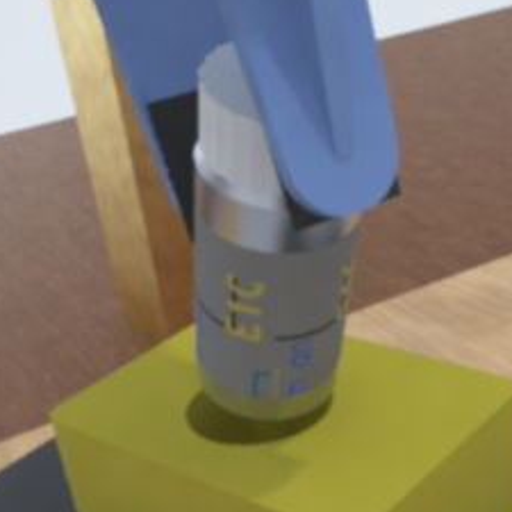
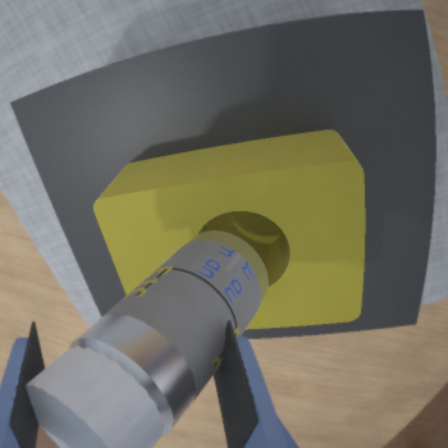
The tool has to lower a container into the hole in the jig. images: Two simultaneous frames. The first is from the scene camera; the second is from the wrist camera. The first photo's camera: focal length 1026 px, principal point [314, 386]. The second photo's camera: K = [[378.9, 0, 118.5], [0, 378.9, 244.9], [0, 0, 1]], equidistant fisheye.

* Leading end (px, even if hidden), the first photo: [266, 373]
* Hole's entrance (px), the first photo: [259, 403]
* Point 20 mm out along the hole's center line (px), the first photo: [244, 314]
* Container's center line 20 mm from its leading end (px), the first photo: [271, 296]
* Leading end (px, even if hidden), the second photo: [226, 270]
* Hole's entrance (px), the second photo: [241, 254]
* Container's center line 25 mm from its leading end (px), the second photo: [181, 322]
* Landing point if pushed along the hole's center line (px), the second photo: [228, 255]
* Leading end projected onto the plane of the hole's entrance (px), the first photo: [272, 409]
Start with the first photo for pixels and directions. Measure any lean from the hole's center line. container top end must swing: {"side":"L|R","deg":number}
{"side":"L","deg":9}
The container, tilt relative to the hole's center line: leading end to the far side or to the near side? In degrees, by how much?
Far side, 18 degrees
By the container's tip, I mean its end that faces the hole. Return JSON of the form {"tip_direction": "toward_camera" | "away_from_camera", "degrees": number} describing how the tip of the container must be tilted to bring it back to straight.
{"tip_direction": "toward_camera", "degrees": 18}
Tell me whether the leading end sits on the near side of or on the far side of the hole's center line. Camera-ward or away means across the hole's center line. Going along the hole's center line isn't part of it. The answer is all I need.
Near side
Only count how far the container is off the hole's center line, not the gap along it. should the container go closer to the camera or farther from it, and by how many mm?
farther from the camera, 3.0 mm
